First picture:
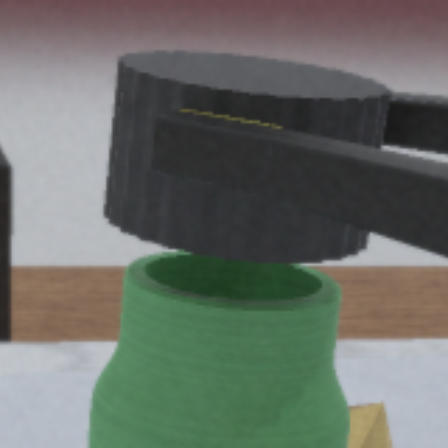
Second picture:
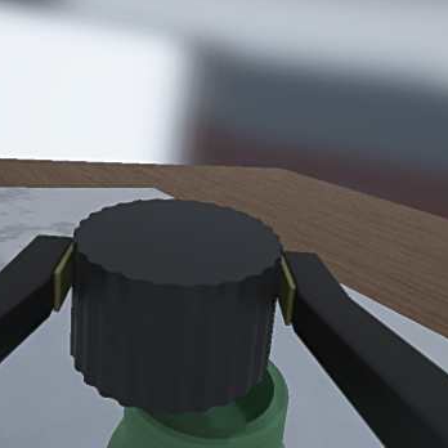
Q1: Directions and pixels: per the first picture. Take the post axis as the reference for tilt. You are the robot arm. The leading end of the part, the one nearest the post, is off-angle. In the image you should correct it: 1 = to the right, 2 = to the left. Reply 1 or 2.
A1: 1

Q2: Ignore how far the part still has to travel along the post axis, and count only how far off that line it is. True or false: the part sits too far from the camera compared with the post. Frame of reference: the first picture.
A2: False

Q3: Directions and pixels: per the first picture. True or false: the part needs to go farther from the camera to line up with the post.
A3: True

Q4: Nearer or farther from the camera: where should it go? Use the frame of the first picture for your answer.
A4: farther

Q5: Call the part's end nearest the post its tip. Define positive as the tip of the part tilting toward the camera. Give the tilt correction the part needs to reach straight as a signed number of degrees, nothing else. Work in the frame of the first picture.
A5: 2

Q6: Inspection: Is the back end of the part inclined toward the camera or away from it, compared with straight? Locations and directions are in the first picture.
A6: The back end is inclined 2° toward the camera.

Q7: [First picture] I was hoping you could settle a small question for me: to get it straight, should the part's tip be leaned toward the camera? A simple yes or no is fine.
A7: Yes
